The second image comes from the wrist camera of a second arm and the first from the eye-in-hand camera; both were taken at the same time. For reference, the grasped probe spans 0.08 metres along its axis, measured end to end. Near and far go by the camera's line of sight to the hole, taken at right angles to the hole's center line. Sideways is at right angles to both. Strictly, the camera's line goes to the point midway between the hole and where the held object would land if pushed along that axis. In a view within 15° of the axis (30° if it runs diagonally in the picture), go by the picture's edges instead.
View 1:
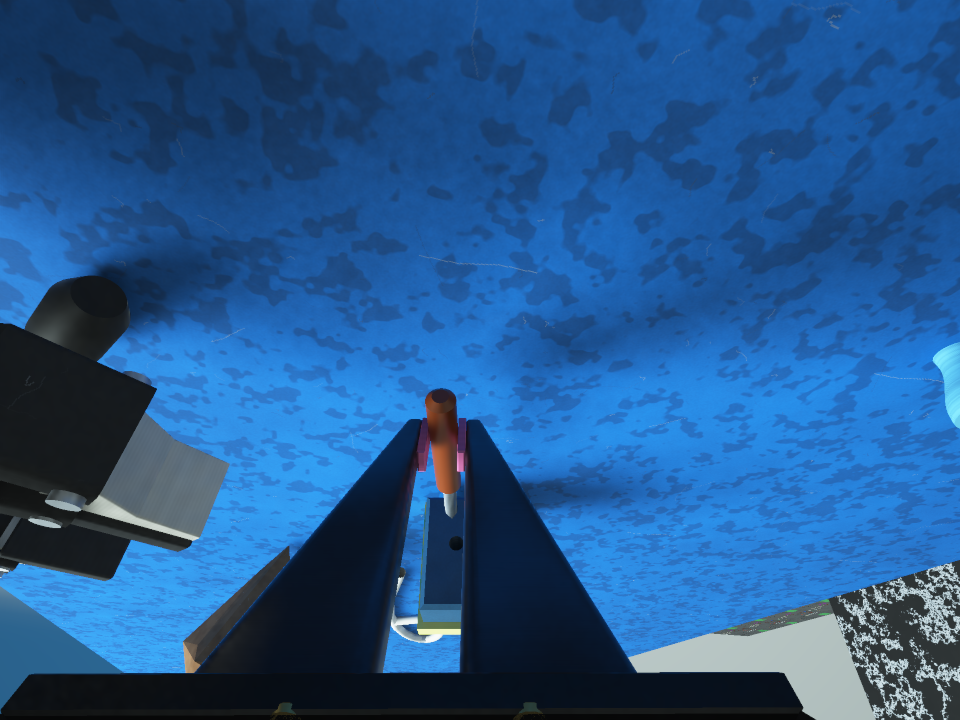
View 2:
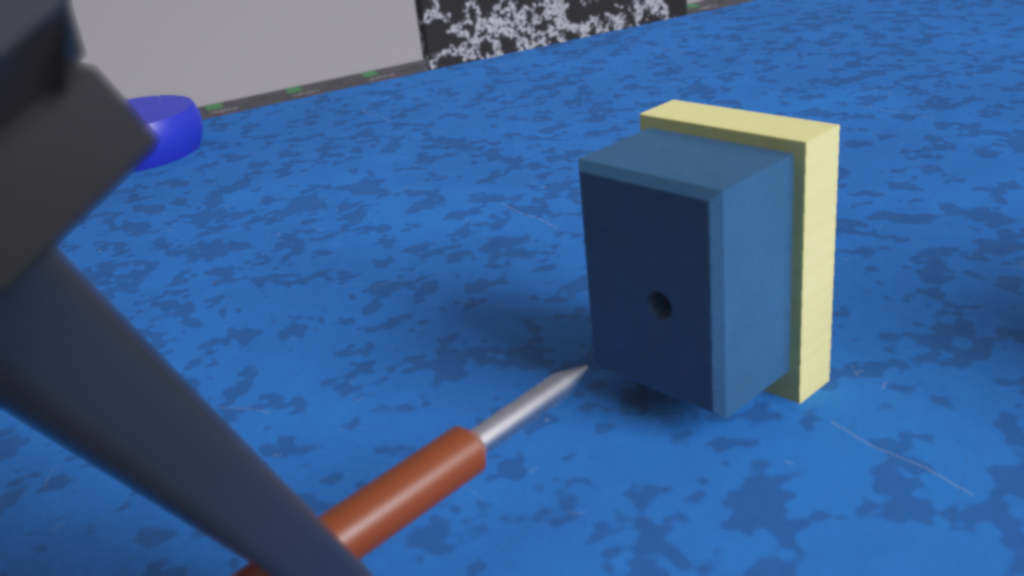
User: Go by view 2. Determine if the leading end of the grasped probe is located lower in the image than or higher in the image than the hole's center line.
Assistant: Lower

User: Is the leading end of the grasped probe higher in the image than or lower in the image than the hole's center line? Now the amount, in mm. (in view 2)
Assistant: 3 mm lower

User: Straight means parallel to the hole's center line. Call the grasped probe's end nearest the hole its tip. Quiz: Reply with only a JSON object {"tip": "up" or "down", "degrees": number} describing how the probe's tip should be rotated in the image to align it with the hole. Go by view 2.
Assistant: {"tip": "down", "degrees": 2}

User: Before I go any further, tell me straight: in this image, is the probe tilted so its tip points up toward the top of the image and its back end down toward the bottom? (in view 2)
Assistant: Yes

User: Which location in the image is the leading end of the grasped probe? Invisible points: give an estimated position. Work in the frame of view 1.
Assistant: [452, 517]

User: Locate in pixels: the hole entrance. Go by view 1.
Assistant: [456, 543]

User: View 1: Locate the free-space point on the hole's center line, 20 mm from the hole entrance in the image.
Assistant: [455, 526]

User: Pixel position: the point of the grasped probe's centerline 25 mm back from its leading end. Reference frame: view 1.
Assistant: [449, 488]

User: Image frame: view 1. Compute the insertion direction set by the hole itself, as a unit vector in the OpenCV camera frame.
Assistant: [-0.02, 0.61, 0.79]

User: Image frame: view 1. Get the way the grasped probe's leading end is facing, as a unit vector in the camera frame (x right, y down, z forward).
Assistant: [0.00, 0.64, 0.77]

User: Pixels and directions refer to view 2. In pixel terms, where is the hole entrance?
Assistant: [659, 305]

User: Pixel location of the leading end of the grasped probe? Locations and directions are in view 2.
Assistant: [586, 366]

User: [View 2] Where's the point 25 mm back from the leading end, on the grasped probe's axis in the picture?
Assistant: [487, 435]

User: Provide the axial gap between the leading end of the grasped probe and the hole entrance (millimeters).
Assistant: 22

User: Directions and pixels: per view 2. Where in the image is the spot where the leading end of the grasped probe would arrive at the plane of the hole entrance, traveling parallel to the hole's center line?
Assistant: [664, 318]

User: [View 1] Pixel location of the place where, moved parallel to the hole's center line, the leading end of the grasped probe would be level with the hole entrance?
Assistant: [453, 537]

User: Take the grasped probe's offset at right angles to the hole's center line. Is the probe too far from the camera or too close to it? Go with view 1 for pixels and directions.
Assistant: Too far from the camera, by 2 mm.
